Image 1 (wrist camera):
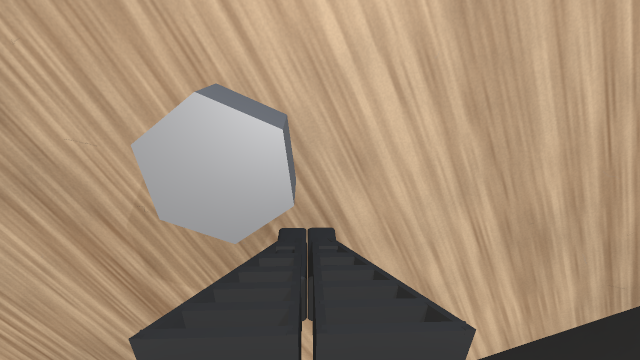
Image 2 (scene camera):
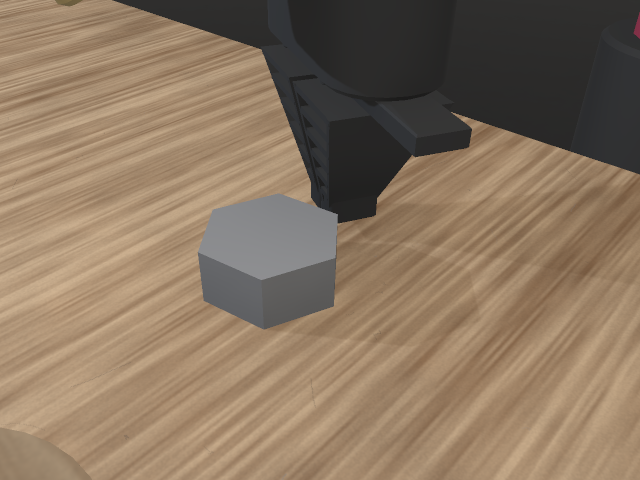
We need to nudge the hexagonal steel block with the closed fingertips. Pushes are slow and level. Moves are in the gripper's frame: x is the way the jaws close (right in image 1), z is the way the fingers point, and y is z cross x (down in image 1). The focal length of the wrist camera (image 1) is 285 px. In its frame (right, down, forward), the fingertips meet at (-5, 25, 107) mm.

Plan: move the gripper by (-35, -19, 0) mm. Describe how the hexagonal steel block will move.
It slides, and turns clockwise by about 40° (seen from above).
